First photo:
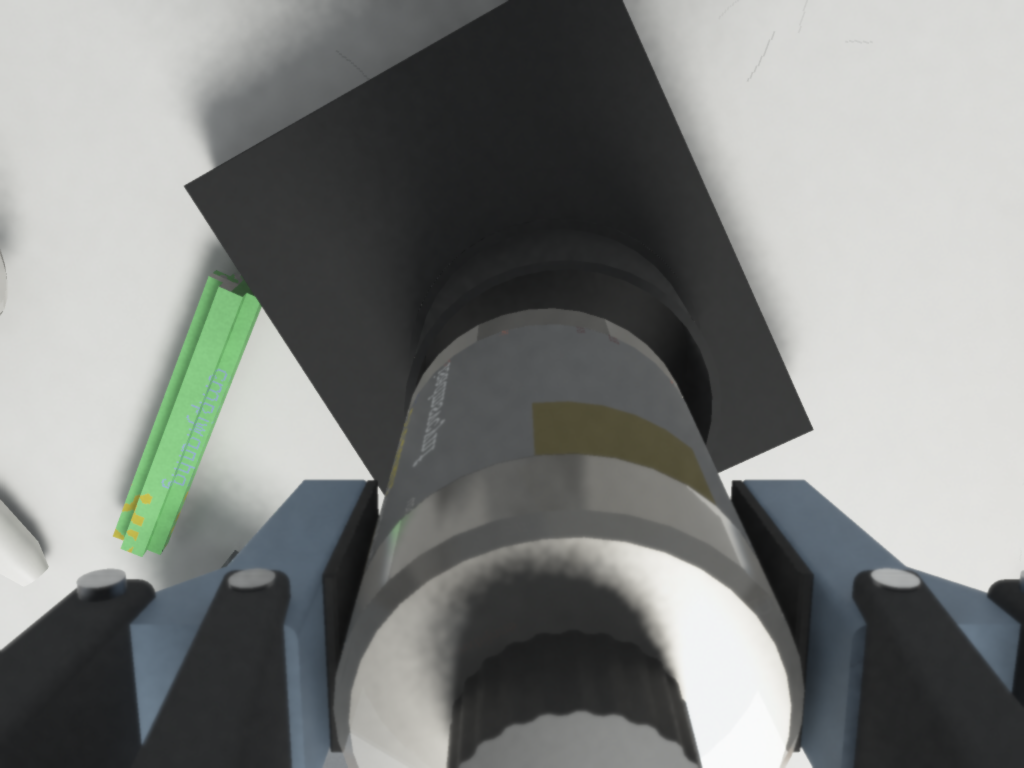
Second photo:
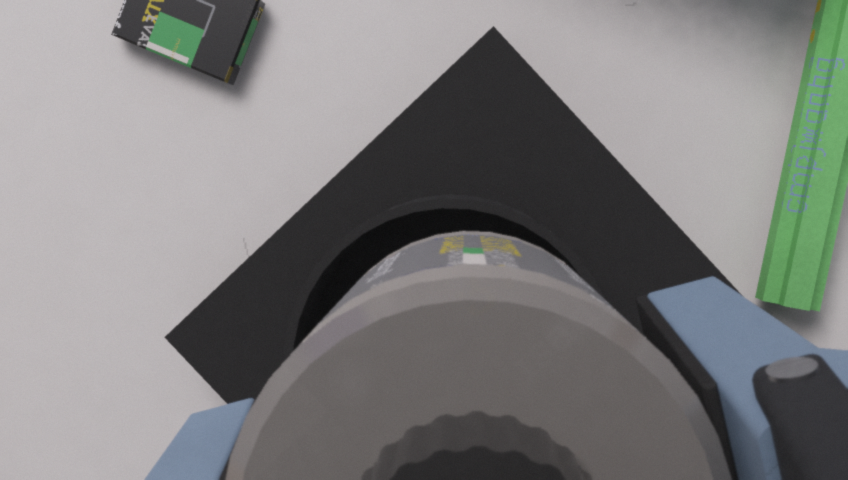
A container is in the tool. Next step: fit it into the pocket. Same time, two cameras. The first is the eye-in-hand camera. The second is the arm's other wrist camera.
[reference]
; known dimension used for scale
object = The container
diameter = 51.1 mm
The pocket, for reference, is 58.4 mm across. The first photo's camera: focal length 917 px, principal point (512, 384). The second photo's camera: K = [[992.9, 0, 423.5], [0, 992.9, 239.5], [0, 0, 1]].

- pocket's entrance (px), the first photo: (562, 415)
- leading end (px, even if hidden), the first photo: (545, 440)
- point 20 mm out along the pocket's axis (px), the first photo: (568, 460)
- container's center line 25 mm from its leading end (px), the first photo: (551, 507)
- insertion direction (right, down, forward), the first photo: [0.00, -0.36, 0.93]
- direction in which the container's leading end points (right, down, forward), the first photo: [0.00, -0.36, 0.93]
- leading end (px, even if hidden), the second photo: (470, 379)
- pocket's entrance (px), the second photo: (450, 366)
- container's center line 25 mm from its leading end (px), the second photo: (472, 415)
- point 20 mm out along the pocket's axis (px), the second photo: (448, 390)
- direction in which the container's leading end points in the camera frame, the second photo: [0.04, -0.07, 1.00]
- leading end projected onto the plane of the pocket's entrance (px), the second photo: (470, 364)
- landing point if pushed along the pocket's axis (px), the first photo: (543, 412)

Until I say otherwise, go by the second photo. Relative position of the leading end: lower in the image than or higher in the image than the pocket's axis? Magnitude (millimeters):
0.4 mm higher

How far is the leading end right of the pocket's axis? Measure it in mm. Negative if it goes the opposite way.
3.7

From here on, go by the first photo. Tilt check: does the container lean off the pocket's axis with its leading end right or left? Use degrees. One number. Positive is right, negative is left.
0

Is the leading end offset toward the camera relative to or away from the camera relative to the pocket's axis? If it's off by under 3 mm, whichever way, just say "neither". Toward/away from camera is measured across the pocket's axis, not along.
neither

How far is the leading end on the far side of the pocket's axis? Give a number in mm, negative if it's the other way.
-1.0
